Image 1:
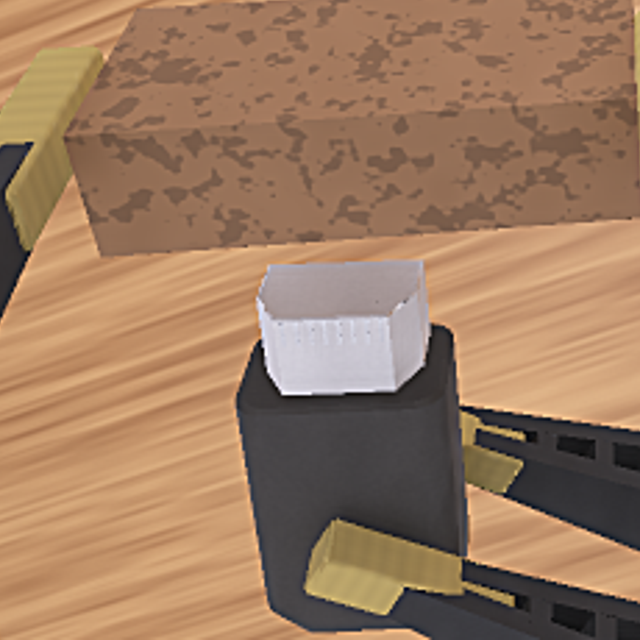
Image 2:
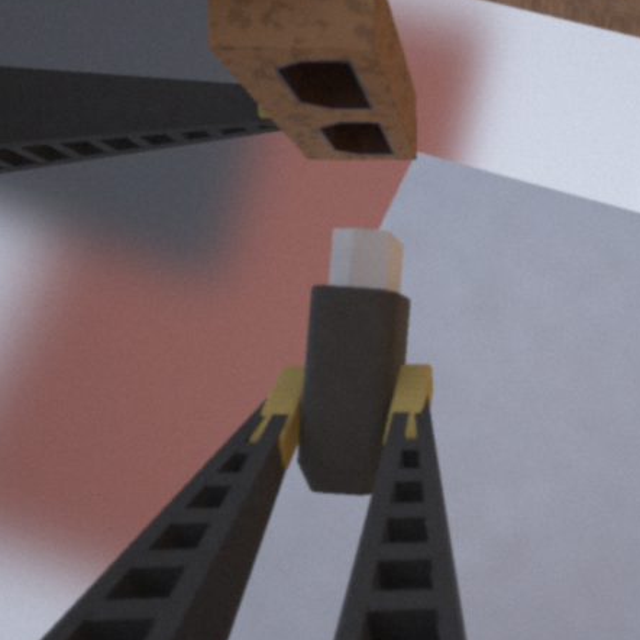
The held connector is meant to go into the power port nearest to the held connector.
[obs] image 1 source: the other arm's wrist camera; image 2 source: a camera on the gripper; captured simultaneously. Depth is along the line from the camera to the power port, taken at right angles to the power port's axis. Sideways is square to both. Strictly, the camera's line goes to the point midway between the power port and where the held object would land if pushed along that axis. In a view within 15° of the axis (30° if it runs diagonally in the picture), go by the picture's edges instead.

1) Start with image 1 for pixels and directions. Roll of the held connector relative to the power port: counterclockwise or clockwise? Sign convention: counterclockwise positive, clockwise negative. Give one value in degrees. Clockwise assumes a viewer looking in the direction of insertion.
0

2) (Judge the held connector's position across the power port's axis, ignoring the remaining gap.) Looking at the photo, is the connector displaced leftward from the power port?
No

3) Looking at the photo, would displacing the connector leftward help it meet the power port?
Yes

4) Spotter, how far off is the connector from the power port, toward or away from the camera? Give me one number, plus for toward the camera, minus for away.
-2.0 mm

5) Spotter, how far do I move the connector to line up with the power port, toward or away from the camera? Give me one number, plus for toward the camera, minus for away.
+2.0 mm

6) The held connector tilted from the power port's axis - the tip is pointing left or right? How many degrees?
4 degrees right

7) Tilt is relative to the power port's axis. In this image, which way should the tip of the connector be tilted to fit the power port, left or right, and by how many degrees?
Left, 4 degrees

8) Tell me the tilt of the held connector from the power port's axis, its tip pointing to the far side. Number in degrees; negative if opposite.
4

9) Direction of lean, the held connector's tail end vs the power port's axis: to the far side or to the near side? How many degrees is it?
4 degrees to the near side

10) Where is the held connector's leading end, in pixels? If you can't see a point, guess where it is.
[338, 288]

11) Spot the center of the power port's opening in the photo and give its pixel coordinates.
[273, 166]

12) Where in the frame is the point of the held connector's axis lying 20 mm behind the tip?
[353, 413]

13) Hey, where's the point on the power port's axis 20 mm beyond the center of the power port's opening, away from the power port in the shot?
[303, 296]

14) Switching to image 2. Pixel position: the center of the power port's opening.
[357, 139]

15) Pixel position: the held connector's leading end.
[369, 235]

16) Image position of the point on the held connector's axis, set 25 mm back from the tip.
[359, 353]

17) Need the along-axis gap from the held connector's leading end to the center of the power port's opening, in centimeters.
2.19

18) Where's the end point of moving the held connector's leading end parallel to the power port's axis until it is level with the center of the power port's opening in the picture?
[369, 134]

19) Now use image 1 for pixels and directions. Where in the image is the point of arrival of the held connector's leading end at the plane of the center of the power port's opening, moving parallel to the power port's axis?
[308, 148]
